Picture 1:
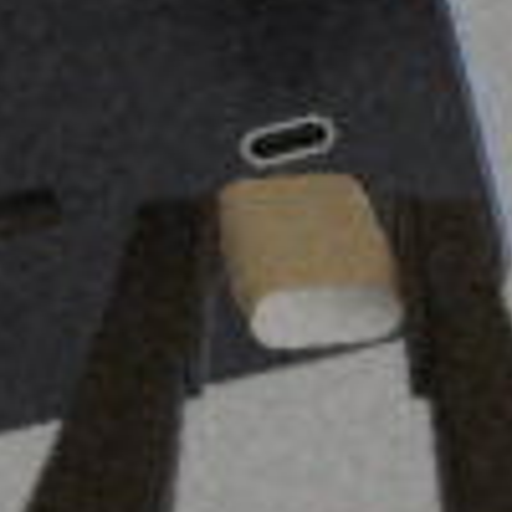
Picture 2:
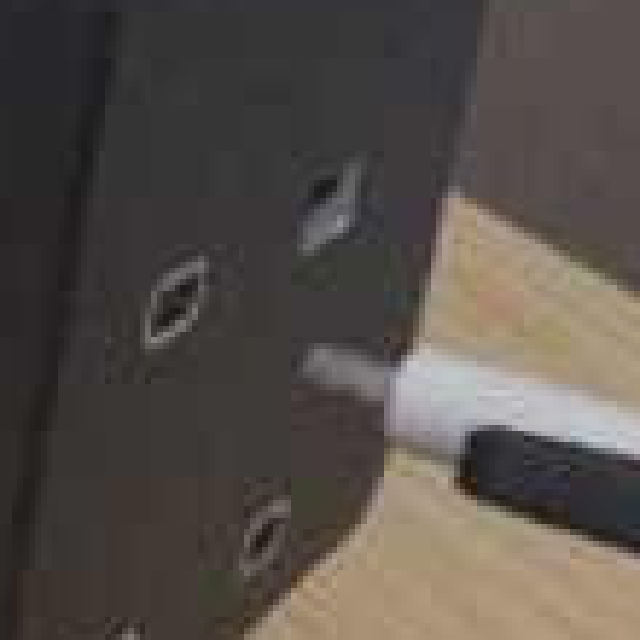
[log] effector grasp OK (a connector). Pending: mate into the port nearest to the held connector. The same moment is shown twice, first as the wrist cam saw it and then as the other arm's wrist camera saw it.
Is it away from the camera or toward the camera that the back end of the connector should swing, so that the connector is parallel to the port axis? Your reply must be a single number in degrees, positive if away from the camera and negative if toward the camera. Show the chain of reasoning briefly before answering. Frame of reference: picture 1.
Tip at x=277, y=174
20 mm back along its center line: x=310, y=268
If it were straight, that would be at x=273, y=280
The difference has a component of 11.5 px toward the camera
At about 9.54 px/mm, that's 11.5 / 9.54 = 1.2 mm
Its back end leans asin(1.2 / 20) = 3° that way, so its tip points away from the camera
Final answer: 3
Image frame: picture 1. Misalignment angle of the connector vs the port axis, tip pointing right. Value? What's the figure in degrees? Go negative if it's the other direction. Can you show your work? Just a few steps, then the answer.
Tip at x=277, y=174
20 mm back along its center line: x=310, y=268
If it were straight, that would be at x=273, y=280
The difference has a component of 36.9 px right
At about 11.27 px/mm, that's 36.9 / 11.27 = 3.3 mm
Its back end leans asin(3.3 / 20) = 9° that way, so its tip points left
Final answer: -9
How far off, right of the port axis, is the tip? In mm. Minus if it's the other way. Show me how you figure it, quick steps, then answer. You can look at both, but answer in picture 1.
Tip at x=277, y=174, port at x=288, y=140
Gap along the axis ≈ 10.2 mm
Pushed straight in, it lands at x=279, y=130
Its miss has a component of 9.2 px left
Scale that way ≈ 9.27 px/mm
Offset = 9.2 / 9.27 = 1.0 mm
Final answer: -1.0
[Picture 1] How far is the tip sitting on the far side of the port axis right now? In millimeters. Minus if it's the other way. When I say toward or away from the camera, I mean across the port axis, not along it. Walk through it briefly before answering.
Picture 1: tip at x=277, y=174, port at x=288, y=140
Picture 2: tip at x=327, y=366, port at x=175, y=304
Let g be the gap along the axis, d the offset away from picture 1's camera, and s the offset to the right in picture 1
s ≈ -1.0 mm
In picture 1 it looks 3.4 mm out along the axis: 0.45 g + 0.89 d + 0.01 s = 3.4
In picture 2 it looks 10.1 mm out along the axis: 0.96 g + 0.01 d - 0.28 s = 10.1
Solving: g = 10.2 mm, d = -1.3 mm
Final answer: -1.3
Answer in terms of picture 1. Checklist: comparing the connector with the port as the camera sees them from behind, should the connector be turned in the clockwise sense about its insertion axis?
No
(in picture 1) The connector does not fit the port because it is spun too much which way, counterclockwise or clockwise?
clockwise
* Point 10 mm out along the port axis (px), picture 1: x=286, y=184
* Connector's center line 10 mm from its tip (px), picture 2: x=473, y=415
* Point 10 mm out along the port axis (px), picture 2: x=326, y=344
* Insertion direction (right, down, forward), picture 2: [-0.91, -0.28, 0.31]
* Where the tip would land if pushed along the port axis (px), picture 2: x=174, y=325
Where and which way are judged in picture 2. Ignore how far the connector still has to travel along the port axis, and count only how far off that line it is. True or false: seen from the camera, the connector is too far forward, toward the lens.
False
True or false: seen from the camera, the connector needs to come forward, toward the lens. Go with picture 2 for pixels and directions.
True
